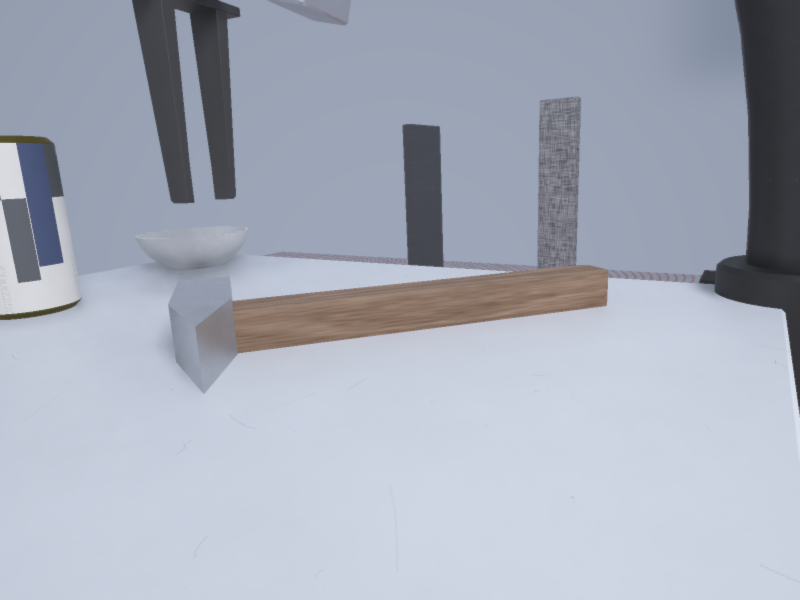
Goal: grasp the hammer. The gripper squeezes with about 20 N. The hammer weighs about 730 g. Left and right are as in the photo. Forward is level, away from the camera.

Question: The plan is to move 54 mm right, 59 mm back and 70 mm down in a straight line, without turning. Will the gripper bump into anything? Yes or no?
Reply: Yes
